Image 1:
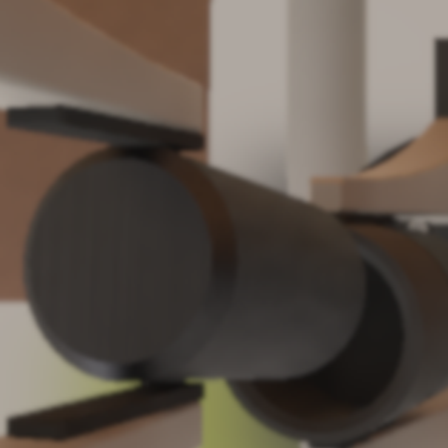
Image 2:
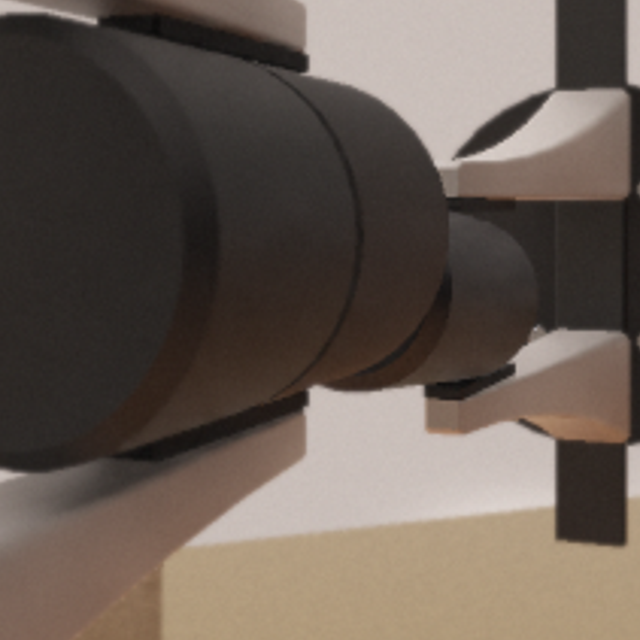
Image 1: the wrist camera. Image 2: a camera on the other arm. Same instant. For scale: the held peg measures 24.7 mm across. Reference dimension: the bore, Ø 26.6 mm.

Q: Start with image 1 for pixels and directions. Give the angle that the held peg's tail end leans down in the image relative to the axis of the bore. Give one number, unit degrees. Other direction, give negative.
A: -4.9
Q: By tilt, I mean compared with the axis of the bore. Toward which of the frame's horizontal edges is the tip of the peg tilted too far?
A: Toward the bottom edge
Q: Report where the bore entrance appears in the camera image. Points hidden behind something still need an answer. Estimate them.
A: (314, 333)
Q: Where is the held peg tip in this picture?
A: (283, 287)
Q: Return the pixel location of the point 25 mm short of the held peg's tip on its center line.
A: (214, 276)
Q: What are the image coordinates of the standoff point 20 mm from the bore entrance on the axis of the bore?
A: (269, 343)
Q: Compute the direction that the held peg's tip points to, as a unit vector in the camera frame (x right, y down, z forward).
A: [0.41, 0.08, 0.91]
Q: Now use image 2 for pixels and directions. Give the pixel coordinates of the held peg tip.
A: (346, 288)
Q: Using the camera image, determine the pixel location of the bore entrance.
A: (303, 229)
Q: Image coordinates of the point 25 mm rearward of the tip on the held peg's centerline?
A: (410, 293)
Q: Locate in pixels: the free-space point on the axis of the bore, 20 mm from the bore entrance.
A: (366, 226)
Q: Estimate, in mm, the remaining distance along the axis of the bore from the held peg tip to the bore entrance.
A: 13.6 mm
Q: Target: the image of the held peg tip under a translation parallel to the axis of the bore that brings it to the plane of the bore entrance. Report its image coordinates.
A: (301, 296)
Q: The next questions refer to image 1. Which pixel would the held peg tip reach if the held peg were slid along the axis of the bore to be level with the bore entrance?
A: (312, 284)
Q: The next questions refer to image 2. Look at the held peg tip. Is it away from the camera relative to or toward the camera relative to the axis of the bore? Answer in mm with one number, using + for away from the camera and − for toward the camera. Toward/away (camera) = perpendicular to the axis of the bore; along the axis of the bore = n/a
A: 1.1
